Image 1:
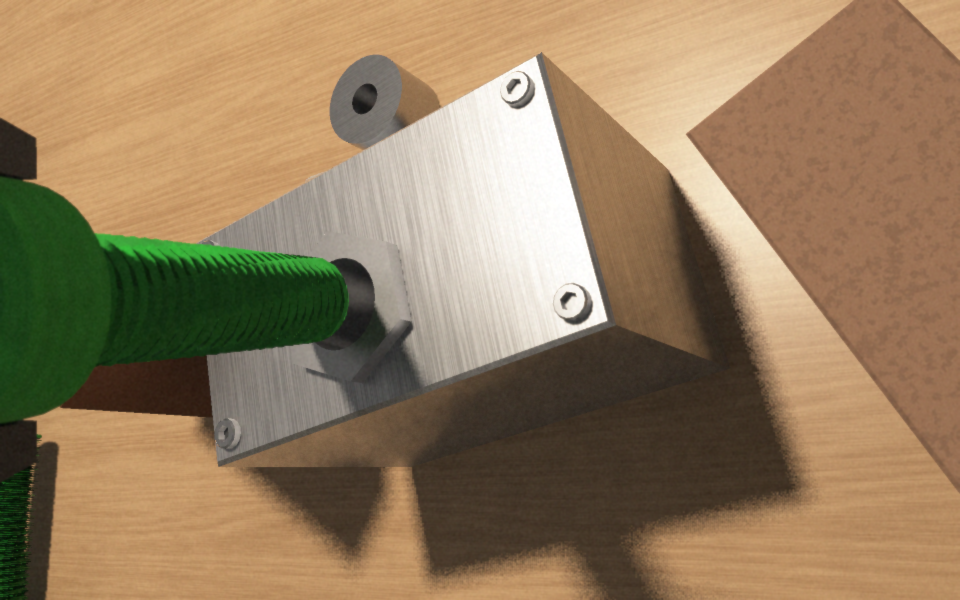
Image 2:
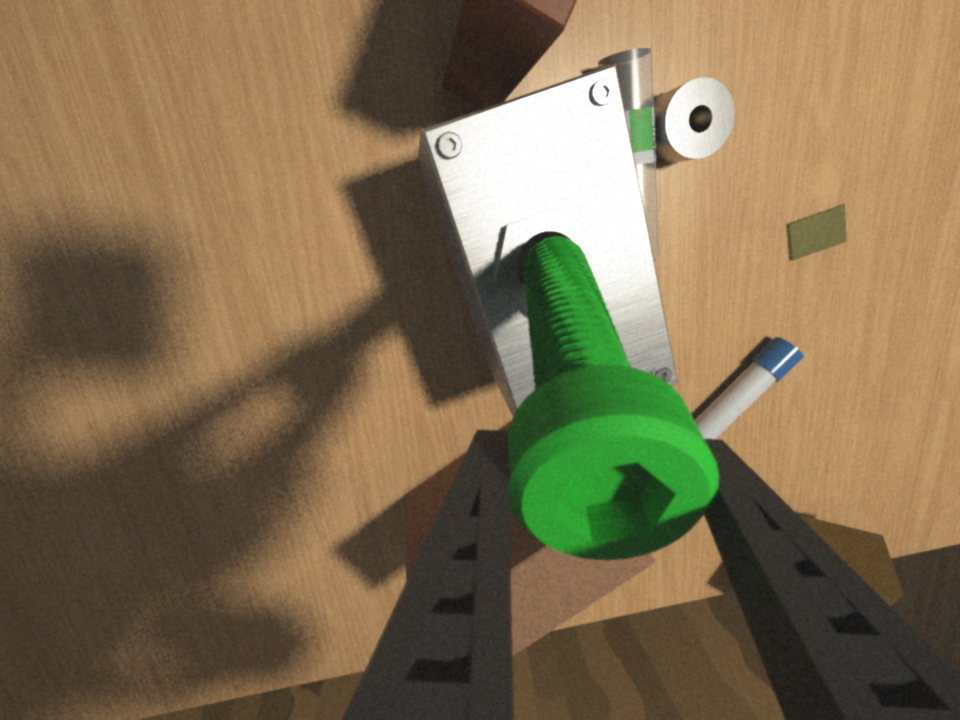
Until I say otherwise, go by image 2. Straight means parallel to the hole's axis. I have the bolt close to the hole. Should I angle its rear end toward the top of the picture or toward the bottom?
Top
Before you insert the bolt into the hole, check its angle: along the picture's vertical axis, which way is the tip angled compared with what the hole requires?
Up
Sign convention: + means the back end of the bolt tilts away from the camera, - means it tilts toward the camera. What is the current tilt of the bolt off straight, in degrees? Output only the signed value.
-4.1
